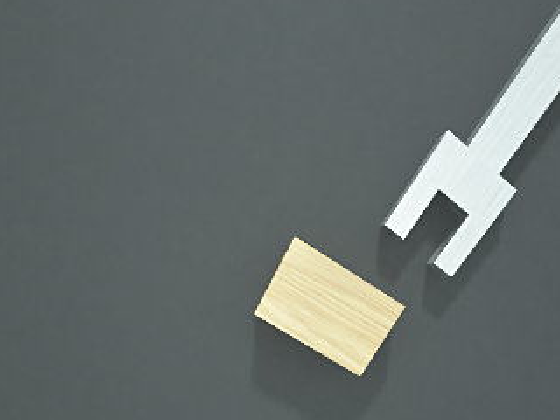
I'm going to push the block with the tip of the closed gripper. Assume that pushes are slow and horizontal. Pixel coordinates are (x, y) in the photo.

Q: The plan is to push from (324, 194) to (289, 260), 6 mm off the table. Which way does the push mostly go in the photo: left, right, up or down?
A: down

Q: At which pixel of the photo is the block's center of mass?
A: (326, 309)

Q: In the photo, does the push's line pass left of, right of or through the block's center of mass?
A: Left of it

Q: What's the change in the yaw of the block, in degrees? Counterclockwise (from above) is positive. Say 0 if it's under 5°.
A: 31
